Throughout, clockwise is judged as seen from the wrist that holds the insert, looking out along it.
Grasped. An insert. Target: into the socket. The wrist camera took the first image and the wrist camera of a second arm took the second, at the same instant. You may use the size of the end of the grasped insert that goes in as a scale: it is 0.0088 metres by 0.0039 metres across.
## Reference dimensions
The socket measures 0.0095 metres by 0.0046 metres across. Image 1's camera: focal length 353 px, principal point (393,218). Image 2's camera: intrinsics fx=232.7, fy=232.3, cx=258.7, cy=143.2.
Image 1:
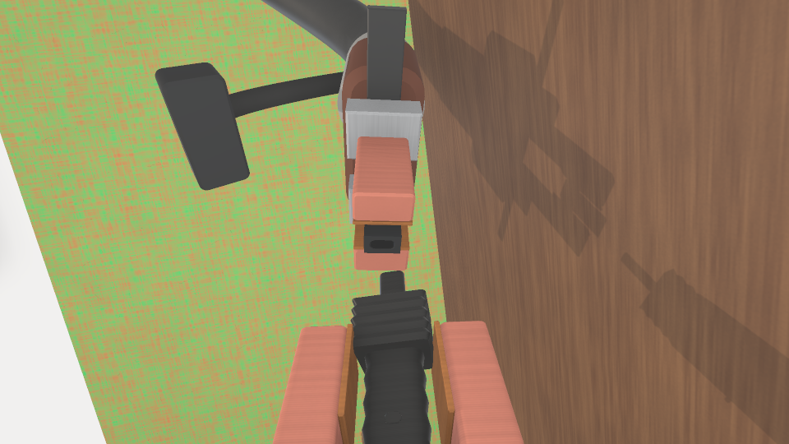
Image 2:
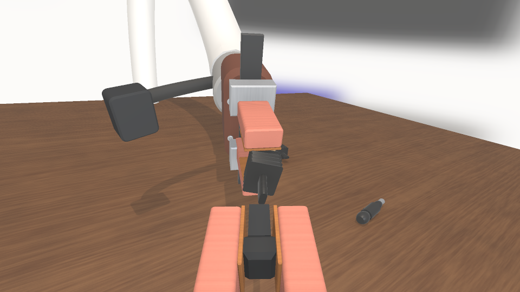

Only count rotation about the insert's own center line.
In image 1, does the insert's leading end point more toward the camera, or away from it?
away
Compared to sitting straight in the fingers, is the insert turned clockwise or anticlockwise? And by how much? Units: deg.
9° anticlockwise
